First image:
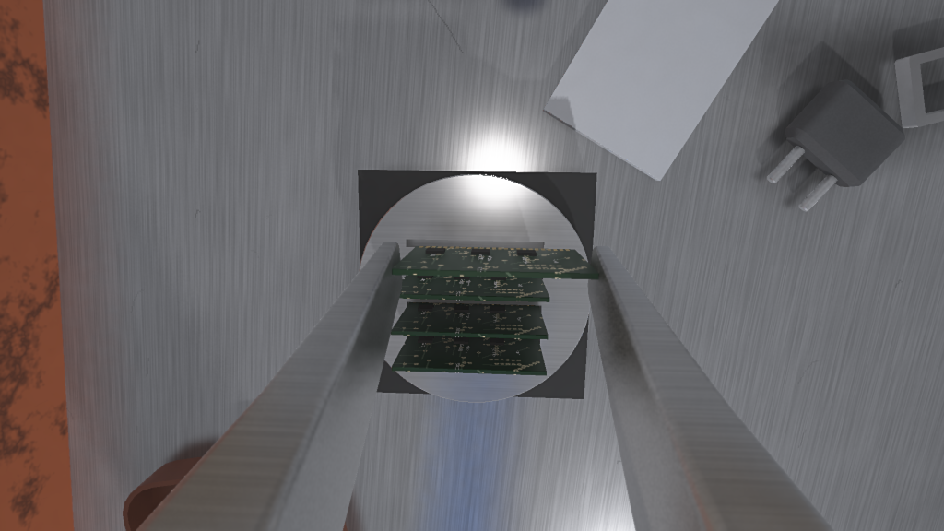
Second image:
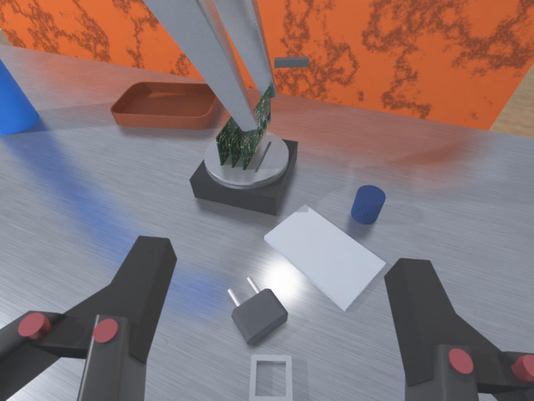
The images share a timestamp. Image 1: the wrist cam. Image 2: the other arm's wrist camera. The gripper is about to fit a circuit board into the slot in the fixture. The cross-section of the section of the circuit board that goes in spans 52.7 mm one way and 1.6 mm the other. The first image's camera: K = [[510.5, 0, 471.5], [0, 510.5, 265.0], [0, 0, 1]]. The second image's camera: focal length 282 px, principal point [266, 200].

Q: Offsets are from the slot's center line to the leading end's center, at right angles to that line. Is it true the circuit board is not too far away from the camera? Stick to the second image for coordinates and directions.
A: Yes

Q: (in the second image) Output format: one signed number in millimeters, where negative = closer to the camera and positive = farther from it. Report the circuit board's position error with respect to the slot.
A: -8

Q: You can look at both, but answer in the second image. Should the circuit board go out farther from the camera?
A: Yes
